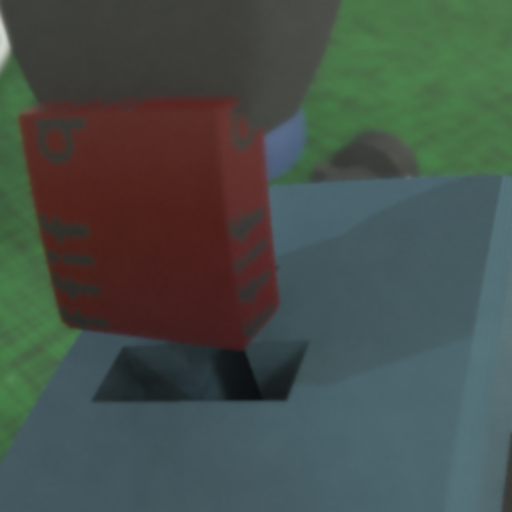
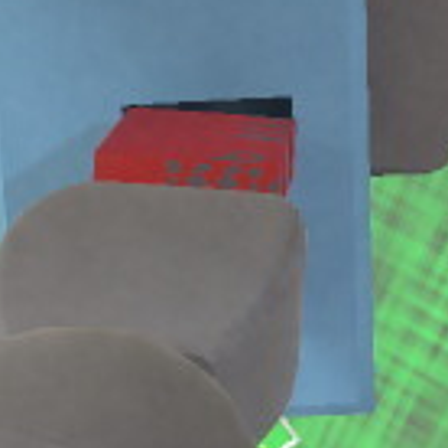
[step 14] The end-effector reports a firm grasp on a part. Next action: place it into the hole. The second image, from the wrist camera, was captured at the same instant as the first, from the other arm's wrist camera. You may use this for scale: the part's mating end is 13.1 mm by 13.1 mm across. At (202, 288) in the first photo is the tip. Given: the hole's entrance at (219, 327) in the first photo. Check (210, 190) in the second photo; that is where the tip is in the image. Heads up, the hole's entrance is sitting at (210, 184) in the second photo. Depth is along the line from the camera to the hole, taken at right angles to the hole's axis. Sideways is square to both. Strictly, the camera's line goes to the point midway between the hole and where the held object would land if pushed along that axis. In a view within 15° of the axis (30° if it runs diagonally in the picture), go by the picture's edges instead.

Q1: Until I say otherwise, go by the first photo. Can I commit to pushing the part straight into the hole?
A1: No. Swing the part's tail end 9 degrees left and 5 degrees closer to the camera, pivoting on its tip. Twist it 6 degrees counterclockwise, as seen from its tail end. Then slide it straight in.
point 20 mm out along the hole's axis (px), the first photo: (130, 34)
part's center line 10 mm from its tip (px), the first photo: (181, 135)
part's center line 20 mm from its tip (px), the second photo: (165, 279)
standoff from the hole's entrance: 3.2 mm
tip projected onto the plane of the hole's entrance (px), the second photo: (212, 184)
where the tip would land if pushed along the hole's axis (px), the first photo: (216, 327)
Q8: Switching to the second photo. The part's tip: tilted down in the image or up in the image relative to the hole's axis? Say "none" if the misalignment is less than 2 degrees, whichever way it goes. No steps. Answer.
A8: up
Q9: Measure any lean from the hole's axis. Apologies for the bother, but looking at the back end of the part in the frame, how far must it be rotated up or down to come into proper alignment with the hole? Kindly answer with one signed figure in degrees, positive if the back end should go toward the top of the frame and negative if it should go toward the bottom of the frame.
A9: +9°
